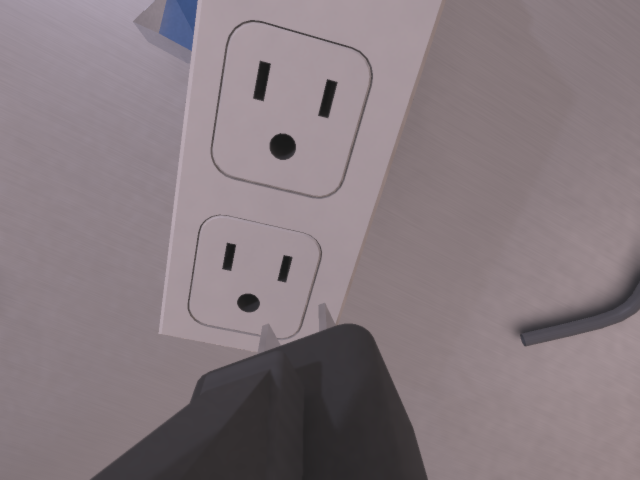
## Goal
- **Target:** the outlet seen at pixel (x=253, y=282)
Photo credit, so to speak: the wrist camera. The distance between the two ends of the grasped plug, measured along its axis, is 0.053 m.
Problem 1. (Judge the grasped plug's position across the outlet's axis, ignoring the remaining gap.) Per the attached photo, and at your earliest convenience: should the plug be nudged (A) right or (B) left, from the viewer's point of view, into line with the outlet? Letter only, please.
B

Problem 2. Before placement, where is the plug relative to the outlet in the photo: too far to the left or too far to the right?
It's too far to the right.

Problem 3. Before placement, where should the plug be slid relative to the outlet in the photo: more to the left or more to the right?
It should be slid more to the left.

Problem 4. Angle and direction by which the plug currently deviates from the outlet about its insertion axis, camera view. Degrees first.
37° counterclockwise

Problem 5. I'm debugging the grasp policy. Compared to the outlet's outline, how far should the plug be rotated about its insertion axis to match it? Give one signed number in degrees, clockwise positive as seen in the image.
37°

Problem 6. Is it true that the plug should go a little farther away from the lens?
No

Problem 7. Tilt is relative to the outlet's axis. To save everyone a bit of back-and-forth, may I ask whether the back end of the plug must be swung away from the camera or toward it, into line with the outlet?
Away

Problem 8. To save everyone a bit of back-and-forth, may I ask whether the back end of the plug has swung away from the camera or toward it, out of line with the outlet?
Toward

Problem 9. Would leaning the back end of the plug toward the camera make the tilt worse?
Yes
